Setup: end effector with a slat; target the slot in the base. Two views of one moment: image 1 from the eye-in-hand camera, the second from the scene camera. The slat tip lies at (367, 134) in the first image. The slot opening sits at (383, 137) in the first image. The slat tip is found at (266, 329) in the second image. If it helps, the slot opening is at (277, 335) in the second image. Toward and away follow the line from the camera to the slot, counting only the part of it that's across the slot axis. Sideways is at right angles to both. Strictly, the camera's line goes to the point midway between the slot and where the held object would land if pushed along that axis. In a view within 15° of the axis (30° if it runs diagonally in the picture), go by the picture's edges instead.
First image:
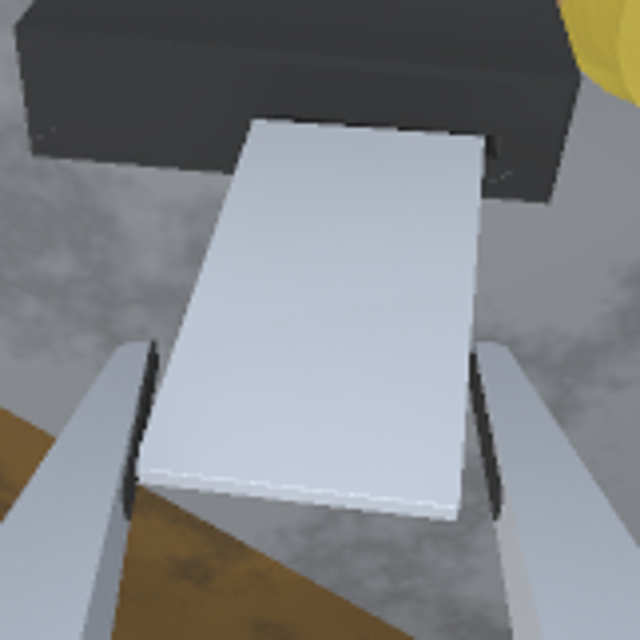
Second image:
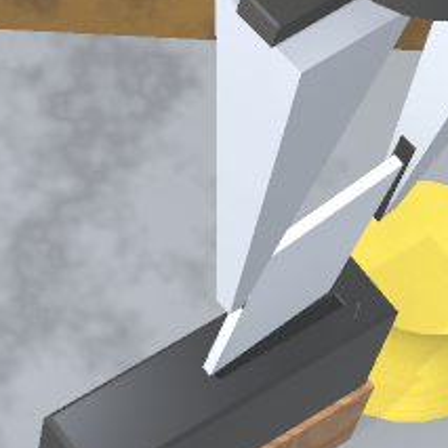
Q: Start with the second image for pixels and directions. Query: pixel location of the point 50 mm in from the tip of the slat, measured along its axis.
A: (307, 251)
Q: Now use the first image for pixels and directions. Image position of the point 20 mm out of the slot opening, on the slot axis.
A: (381, 197)
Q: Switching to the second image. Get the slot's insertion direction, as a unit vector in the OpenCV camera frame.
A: [-0.05, 0.43, 0.90]
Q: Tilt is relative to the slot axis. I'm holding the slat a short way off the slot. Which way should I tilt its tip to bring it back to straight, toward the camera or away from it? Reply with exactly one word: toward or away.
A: toward
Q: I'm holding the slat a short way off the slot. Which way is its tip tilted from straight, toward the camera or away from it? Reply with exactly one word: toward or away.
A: away
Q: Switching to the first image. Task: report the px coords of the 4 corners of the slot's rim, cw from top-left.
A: (267, 115), (501, 137), (497, 159), (267, 138)
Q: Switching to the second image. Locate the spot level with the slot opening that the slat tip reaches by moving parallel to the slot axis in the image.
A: (264, 335)
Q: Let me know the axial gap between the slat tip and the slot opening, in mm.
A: 3.2 mm
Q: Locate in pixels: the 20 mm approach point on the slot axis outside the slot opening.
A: (292, 295)
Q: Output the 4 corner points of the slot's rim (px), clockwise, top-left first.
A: (209, 366), (334, 293), (344, 305), (219, 379)
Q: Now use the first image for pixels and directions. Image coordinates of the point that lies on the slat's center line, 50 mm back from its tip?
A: (324, 344)
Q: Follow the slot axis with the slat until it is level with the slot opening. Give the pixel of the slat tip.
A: (367, 125)
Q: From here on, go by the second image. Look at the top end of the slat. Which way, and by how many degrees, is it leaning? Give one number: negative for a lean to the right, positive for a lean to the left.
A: -3°
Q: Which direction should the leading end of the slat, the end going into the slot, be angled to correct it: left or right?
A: right
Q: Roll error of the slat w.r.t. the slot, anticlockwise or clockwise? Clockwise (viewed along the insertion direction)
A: Anticlockwise
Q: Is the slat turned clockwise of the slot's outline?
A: No.
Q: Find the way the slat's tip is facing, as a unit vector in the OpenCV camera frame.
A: [-0.05, 0.29, 0.96]
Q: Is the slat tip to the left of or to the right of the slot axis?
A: Left
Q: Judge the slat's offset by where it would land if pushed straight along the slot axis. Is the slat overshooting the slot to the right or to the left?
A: left
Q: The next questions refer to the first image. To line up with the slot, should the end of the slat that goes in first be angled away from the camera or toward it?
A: away
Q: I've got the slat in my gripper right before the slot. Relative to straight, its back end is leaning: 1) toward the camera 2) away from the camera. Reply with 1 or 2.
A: 2
